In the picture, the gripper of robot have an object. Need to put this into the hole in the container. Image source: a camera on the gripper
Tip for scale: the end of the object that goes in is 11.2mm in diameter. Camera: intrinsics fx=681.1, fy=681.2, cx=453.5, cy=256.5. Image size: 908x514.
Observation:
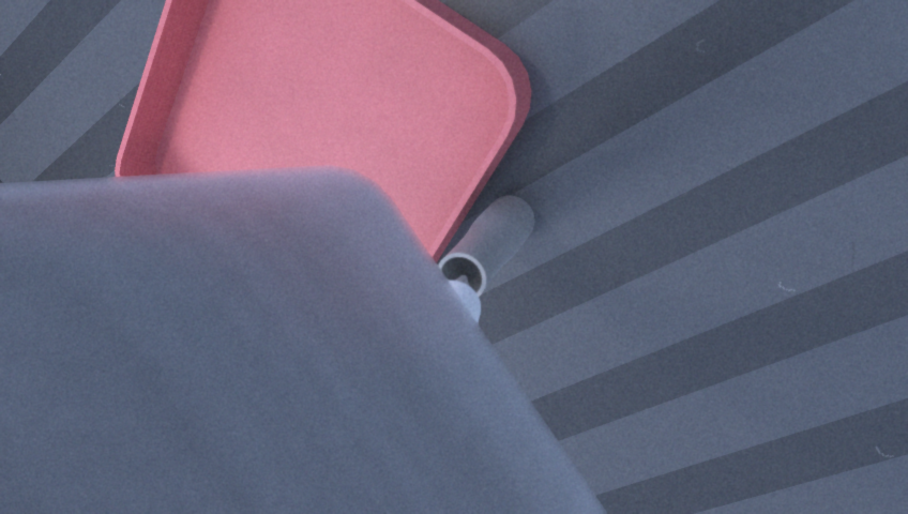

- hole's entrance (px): x=461, y=277
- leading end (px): x=463, y=278
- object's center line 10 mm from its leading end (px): x=458, y=291
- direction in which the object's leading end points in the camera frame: [0.16, -0.36, 0.92]
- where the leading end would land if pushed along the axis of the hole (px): x=468, y=272

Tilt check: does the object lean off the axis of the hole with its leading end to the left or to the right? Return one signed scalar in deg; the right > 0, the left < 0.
-9

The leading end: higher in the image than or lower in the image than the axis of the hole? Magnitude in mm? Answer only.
higher, 2 mm
